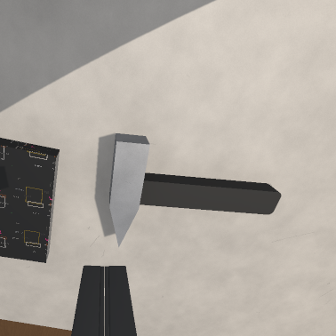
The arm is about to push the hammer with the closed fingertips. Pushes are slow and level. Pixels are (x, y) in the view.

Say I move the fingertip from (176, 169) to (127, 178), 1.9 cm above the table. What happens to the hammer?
It slides, and turns counterclockwise by about 10° (seen from above).
